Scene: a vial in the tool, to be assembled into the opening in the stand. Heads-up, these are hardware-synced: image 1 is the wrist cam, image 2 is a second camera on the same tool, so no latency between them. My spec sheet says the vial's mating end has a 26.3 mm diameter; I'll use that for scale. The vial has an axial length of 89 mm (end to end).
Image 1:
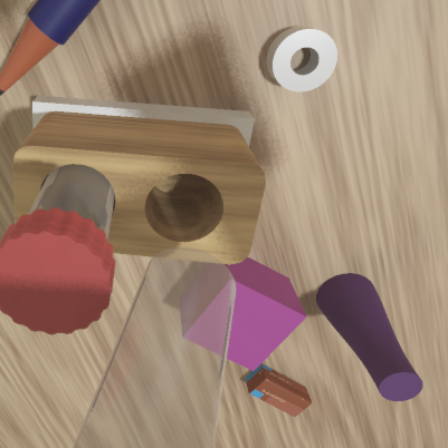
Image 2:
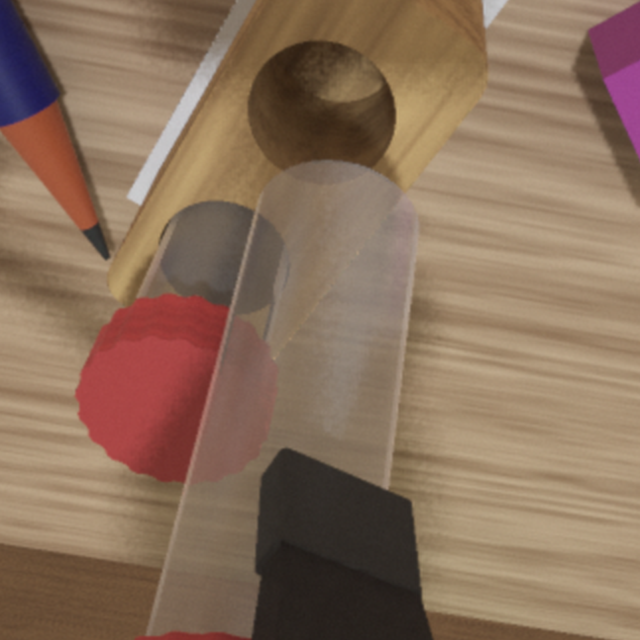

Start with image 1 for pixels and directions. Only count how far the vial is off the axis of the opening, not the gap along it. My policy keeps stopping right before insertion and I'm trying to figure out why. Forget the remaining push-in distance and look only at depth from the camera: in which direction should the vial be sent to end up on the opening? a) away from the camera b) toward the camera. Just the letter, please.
b
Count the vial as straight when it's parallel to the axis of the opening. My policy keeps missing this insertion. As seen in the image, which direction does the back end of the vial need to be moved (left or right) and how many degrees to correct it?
Right, 15 degrees
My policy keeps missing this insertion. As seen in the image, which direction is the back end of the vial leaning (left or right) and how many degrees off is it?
Left, 15 degrees
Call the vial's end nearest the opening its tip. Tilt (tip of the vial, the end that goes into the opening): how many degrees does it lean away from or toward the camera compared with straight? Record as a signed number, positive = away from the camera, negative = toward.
-2°
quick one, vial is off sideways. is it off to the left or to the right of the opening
to the left
